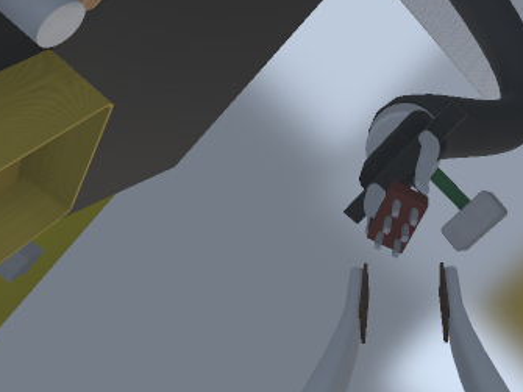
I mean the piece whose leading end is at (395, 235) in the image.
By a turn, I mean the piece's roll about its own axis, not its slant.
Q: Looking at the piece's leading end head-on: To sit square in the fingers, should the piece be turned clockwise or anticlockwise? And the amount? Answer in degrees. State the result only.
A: clockwise, 17 degrees
